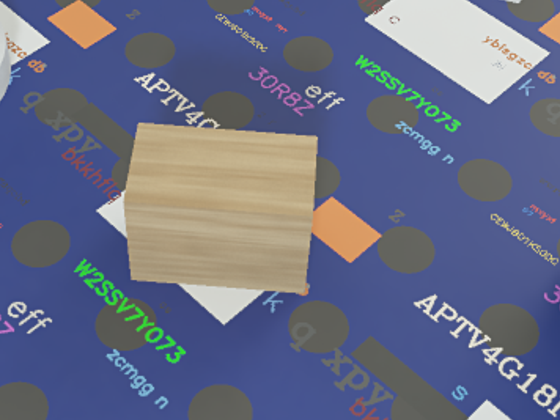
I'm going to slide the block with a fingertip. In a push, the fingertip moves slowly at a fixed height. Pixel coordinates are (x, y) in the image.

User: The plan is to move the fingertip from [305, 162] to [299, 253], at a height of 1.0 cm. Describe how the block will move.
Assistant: It slides, and turns clockwise by about 20° (seen from above).
